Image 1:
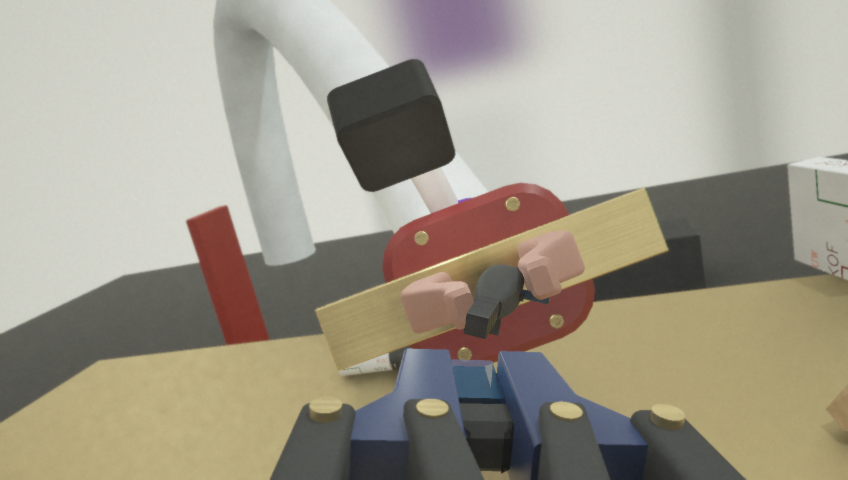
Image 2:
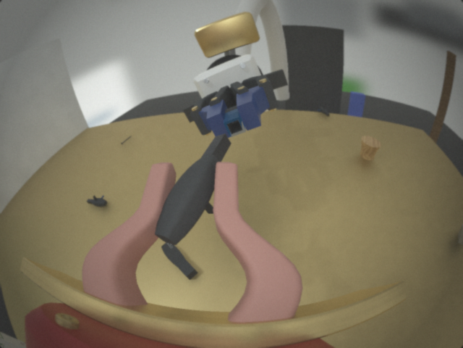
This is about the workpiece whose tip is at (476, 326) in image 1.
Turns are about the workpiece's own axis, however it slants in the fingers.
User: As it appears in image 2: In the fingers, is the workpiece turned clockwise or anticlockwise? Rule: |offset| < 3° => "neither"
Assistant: Anticlockwise

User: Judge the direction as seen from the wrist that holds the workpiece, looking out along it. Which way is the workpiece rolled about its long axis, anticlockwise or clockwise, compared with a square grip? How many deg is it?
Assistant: Anticlockwise, 30°

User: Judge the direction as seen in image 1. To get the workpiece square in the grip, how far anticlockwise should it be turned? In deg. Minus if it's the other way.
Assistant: 30
